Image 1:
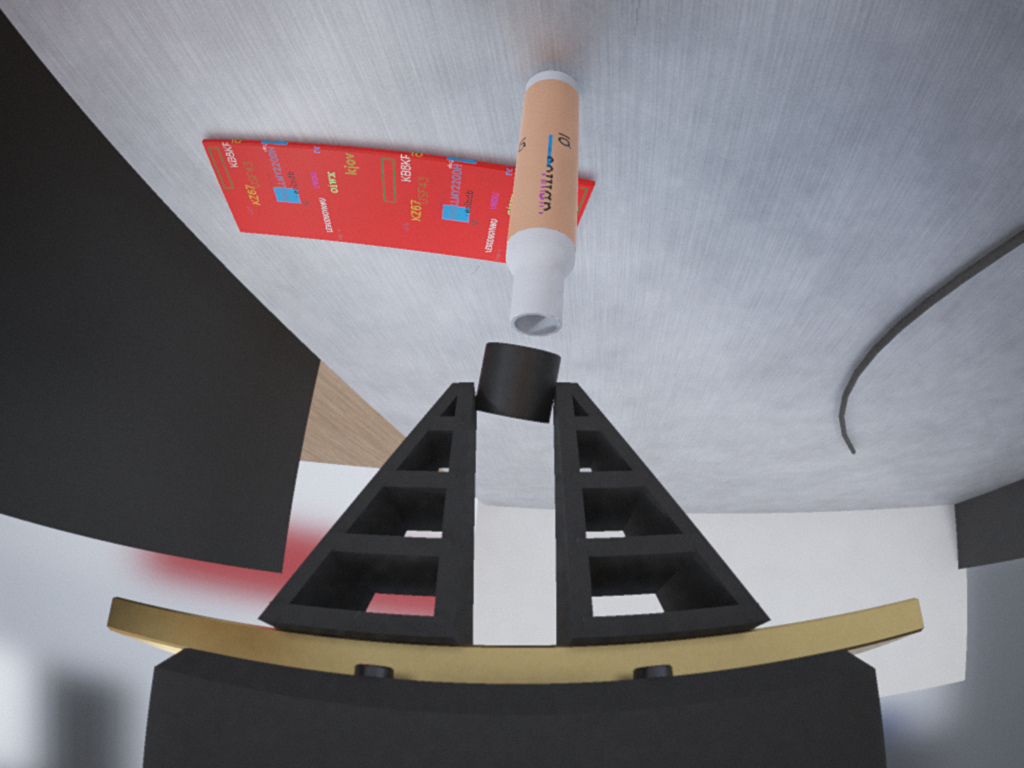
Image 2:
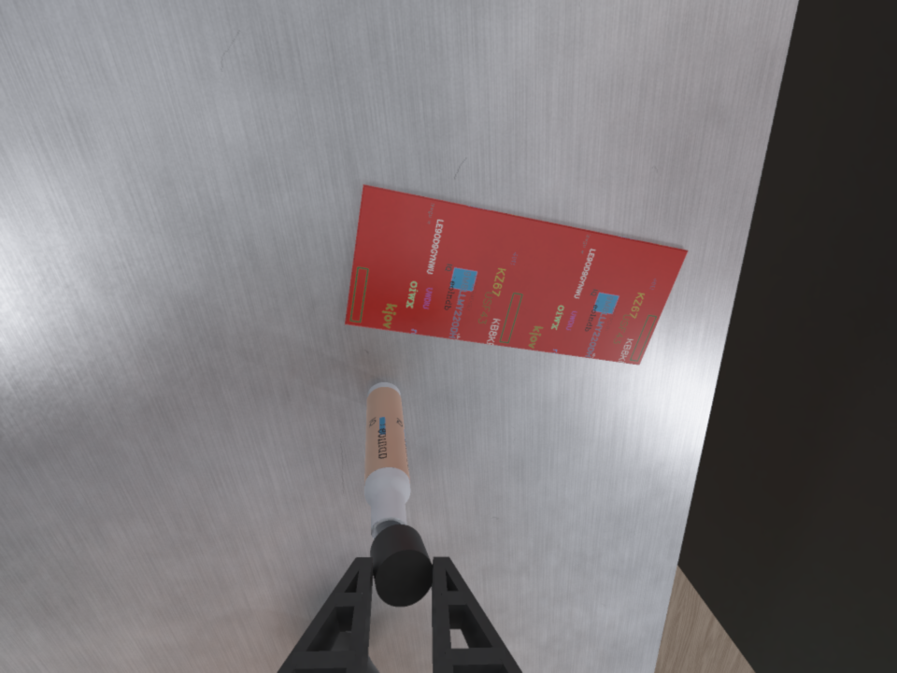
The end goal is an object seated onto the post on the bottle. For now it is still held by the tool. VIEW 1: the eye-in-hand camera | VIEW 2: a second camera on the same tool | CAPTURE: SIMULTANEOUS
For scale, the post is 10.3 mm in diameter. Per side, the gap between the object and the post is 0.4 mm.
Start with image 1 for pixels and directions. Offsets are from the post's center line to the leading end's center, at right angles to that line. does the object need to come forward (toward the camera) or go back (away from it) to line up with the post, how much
back, 0.6 mm

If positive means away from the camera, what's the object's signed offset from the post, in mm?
-0.6 mm

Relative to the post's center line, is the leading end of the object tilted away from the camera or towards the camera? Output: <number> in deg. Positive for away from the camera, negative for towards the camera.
-19

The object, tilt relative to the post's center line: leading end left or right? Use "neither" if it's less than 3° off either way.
right

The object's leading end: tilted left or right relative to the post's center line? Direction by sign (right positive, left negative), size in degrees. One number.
6

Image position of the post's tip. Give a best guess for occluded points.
(535, 325)

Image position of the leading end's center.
(523, 349)

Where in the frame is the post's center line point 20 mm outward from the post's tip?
(528, 423)

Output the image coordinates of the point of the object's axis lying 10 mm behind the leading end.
(514, 401)

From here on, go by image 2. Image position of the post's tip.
(389, 531)

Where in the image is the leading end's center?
(396, 549)

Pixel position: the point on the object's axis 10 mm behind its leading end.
(403, 571)

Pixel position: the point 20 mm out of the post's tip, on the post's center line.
(391, 598)

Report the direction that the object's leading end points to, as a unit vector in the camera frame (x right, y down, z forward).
[-0.24, -0.08, 0.97]

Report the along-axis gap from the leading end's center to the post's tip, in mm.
5.7 mm

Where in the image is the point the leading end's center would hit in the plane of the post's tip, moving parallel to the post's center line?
(395, 532)

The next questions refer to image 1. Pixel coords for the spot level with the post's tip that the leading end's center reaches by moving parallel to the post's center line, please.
(526, 323)
